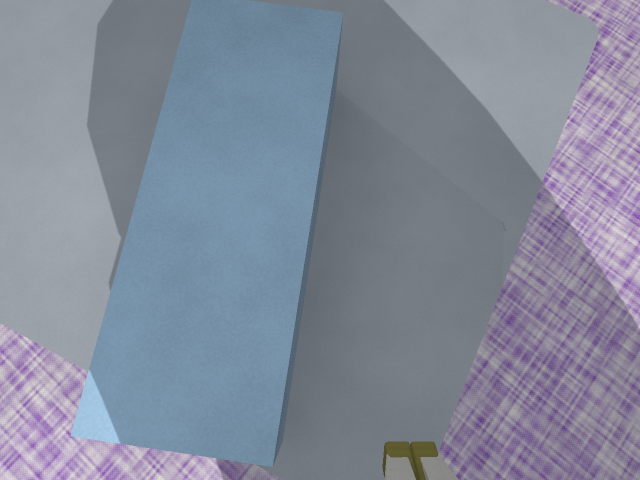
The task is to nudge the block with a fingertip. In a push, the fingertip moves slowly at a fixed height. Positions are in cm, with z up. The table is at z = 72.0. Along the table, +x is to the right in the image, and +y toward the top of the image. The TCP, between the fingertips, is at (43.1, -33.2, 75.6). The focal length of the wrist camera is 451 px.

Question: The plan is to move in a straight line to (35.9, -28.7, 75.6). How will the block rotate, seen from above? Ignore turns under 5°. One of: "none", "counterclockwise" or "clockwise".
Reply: clockwise
